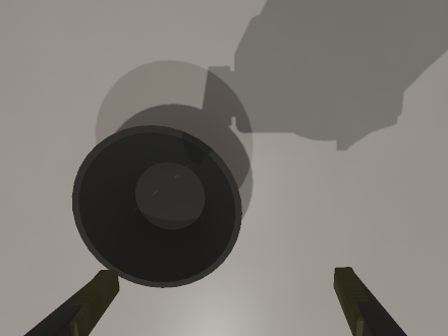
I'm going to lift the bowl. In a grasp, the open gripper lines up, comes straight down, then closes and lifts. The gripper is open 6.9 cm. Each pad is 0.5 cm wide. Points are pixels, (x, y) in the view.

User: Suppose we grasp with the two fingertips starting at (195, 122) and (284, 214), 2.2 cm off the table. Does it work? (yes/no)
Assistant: no
